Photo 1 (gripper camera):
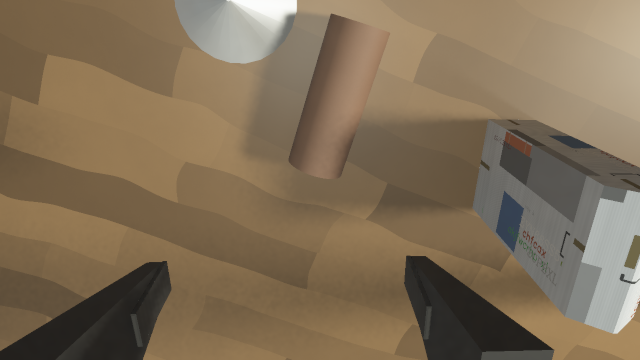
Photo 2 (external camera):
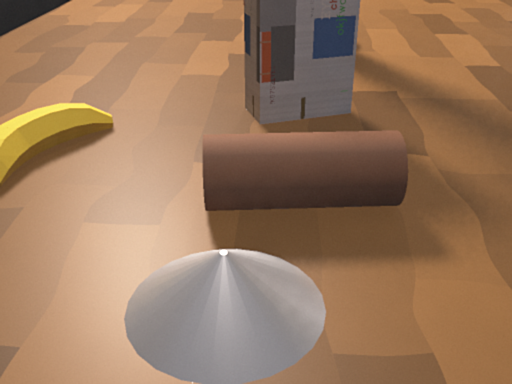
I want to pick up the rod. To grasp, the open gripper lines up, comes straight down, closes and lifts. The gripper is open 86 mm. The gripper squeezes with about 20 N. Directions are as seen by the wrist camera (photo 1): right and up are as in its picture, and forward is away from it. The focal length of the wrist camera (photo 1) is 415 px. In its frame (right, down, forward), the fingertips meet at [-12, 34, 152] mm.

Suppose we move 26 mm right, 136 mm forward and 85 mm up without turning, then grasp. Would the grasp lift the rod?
Yes

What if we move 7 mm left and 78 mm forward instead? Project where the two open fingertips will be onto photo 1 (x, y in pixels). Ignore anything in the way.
[207, 242] and [363, 239]

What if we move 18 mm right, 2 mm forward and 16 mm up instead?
[220, 230] and [452, 225]

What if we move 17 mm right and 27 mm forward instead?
[231, 260] and [431, 256]

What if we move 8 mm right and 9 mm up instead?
[192, 251] and [427, 245]

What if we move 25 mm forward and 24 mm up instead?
[190, 204] and [393, 200]

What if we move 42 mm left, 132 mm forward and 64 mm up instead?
[178, 137] and [304, 135]

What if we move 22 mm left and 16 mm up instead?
[110, 231] and [345, 226]

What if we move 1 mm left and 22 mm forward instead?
[187, 262] and [392, 258]
